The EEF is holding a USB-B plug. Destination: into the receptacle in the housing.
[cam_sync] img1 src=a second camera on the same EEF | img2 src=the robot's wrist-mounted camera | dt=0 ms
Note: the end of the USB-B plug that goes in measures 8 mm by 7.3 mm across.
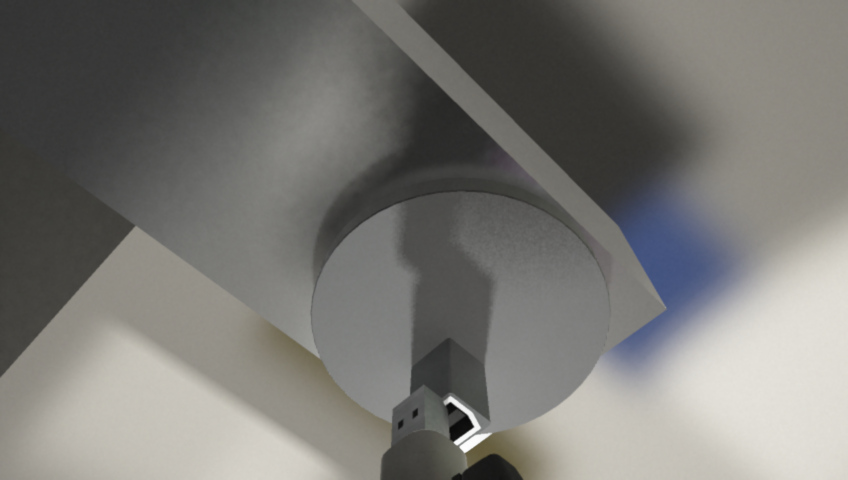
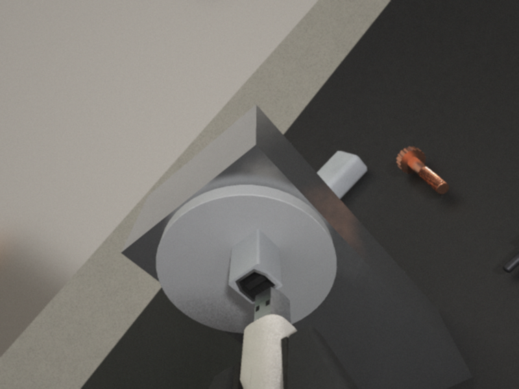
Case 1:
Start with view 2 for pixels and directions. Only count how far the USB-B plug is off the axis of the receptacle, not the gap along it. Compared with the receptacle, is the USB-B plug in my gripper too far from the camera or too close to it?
It's too far from the camera.

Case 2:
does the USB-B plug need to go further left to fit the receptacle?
yes

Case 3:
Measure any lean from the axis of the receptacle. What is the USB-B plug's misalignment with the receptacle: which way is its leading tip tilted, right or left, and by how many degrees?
Right, 2.1 degrees

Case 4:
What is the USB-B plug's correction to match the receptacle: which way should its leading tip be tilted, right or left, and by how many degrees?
Left, 2.1 degrees
